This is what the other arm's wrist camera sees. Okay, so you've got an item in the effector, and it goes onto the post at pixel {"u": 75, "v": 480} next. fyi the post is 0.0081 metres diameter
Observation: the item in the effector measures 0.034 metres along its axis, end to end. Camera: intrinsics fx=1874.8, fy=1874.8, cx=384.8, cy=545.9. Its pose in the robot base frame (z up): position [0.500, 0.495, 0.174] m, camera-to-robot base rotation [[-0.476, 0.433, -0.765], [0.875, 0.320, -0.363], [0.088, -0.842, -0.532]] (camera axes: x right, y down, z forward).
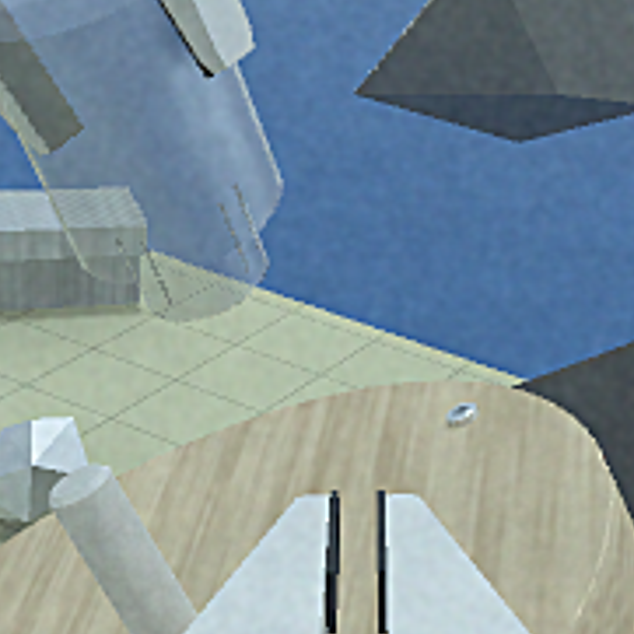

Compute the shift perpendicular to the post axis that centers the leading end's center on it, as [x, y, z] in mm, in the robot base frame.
[0.0, -28.0, -15.2]

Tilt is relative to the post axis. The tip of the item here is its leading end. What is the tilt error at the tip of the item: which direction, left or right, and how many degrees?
Left, 4°

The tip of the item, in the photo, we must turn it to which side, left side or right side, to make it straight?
right

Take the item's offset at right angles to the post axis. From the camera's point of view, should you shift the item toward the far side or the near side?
The far side

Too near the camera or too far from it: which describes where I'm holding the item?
Too near the camera.

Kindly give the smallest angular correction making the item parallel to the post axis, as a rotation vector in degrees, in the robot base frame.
[13, -6, -6]

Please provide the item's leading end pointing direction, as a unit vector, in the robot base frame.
[-0.33, 0.24, -0.91]

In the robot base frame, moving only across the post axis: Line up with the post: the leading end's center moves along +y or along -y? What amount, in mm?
-y, 28 mm

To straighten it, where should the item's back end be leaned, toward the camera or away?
It should be leaned away from the camera.

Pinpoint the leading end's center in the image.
(208, 282)

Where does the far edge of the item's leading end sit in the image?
(189, 255)

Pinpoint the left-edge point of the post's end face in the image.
(51, 494)

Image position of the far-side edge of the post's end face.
(72, 471)

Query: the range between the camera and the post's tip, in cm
21.9 cm

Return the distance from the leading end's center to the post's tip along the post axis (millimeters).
19 mm

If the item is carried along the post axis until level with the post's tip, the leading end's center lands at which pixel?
(292, 438)

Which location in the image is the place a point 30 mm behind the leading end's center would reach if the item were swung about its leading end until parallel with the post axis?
(58, 10)

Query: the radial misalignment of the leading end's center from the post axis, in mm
32 mm
